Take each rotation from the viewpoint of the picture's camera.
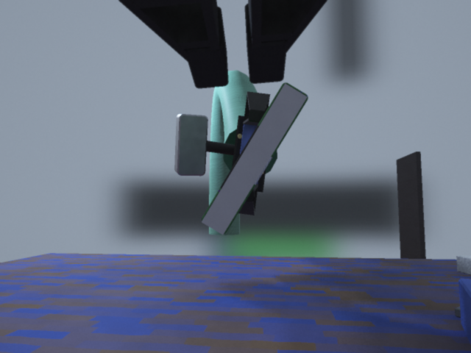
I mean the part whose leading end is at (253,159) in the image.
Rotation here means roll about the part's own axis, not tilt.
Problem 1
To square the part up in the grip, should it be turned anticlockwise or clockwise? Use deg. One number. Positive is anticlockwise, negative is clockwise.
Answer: 24.0
